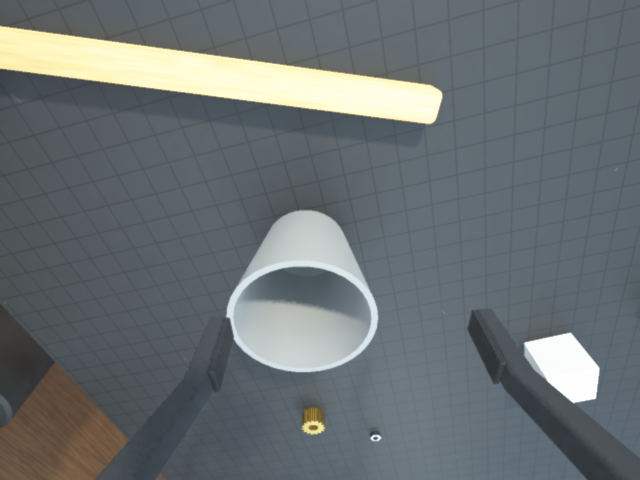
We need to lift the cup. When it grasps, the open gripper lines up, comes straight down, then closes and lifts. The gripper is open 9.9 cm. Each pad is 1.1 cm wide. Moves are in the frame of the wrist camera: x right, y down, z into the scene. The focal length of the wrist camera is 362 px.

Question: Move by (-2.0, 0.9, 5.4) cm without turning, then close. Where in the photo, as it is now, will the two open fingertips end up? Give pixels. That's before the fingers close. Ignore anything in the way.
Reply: (220, 319) and (394, 313)

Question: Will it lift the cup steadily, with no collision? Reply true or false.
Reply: true

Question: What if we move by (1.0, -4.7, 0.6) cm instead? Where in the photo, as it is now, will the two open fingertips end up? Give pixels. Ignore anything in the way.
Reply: (259, 214) and (487, 206)

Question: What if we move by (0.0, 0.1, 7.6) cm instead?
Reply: (261, 299) and (419, 294)

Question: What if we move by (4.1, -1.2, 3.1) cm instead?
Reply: (327, 288) and (525, 281)

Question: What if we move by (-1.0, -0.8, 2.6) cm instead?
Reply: (224, 297) and (426, 291)

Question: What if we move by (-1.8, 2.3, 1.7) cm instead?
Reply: (201, 366) and (414, 360)

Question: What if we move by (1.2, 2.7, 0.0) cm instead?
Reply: (261, 391) and (498, 384)

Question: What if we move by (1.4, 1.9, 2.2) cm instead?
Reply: (271, 355) and (478, 349)

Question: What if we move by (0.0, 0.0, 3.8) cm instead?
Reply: (249, 308) and (439, 302)
